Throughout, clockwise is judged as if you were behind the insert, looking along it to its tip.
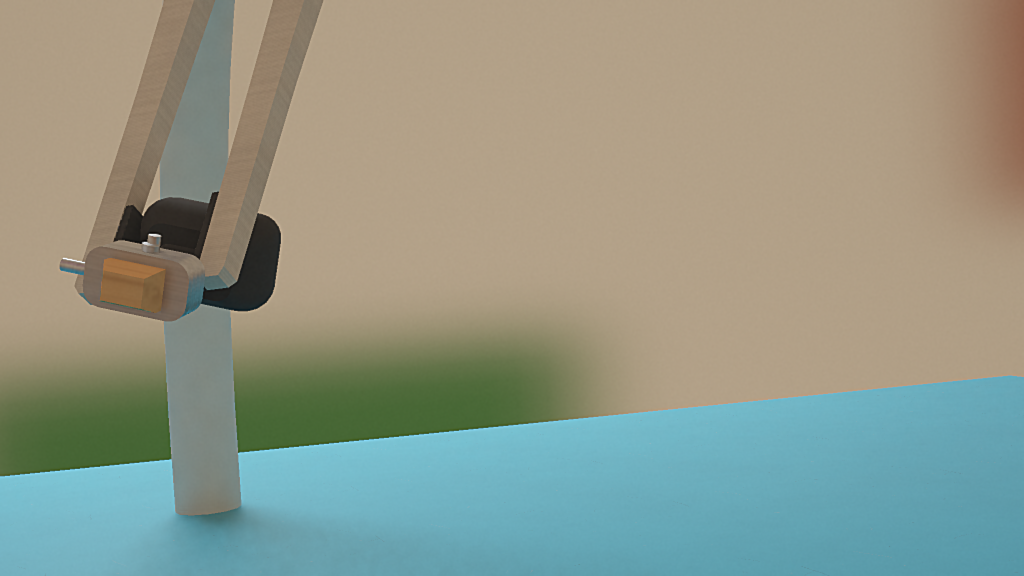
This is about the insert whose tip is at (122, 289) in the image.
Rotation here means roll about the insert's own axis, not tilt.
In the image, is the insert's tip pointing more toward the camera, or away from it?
Toward

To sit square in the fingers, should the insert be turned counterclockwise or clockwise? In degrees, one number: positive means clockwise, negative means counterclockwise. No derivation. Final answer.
19.8
